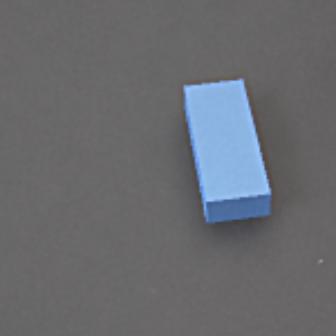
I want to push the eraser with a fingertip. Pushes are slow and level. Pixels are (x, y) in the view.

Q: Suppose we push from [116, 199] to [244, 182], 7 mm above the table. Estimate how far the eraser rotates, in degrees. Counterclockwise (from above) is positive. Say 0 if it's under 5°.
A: 29
